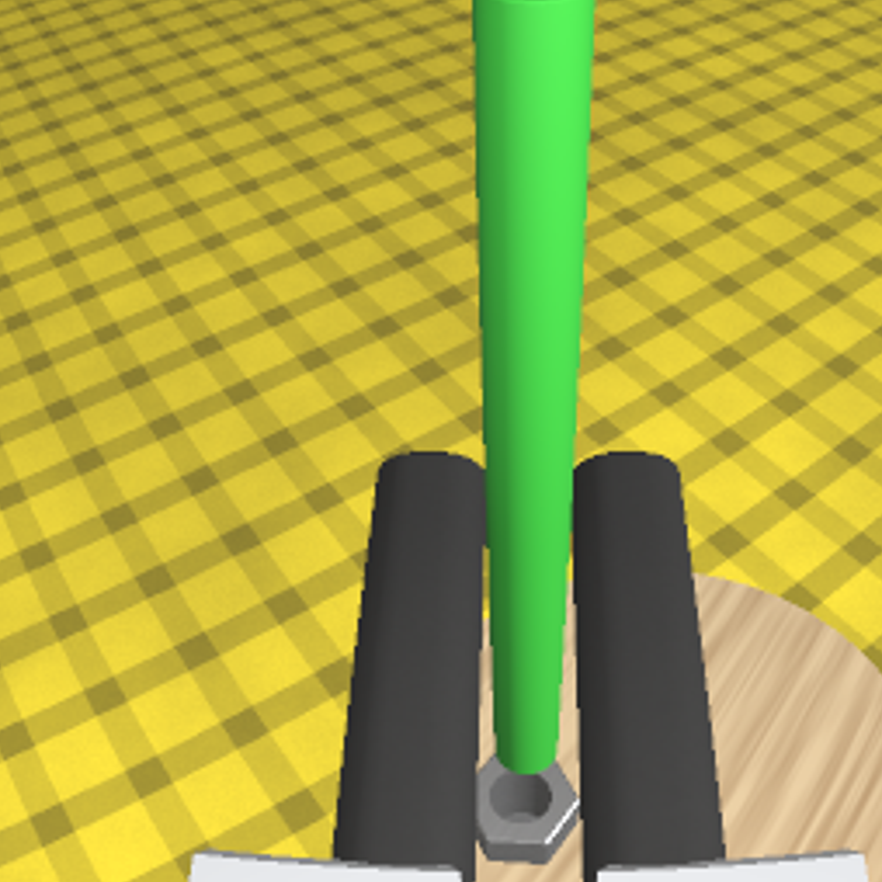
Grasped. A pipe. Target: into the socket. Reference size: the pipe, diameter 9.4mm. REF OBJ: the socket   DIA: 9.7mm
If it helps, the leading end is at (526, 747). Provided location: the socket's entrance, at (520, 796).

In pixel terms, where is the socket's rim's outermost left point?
(489, 796)

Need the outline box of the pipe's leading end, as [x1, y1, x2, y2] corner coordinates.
[494, 720, 557, 774]

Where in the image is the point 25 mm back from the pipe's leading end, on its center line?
(526, 662)

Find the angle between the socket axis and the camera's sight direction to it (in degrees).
24.7

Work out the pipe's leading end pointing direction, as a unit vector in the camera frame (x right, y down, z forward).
[-0.01, 0.82, 0.58]

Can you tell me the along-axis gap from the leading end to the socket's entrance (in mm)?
11

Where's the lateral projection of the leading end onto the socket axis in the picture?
(520, 767)

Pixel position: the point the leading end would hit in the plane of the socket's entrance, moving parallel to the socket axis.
(525, 777)

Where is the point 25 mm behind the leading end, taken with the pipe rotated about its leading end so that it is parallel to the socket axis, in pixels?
(526, 662)

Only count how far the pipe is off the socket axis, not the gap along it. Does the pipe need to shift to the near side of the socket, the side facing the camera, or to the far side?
near

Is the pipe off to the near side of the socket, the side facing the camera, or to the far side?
far
